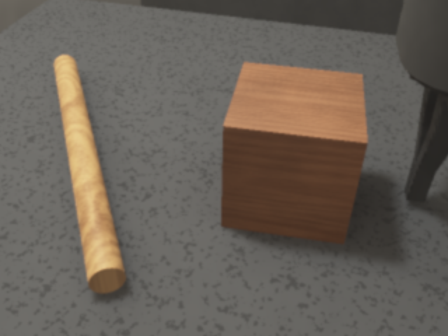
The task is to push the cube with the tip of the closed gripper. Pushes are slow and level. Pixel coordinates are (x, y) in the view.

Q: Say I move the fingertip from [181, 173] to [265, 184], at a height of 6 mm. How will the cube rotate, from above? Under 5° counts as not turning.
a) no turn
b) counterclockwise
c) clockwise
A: a
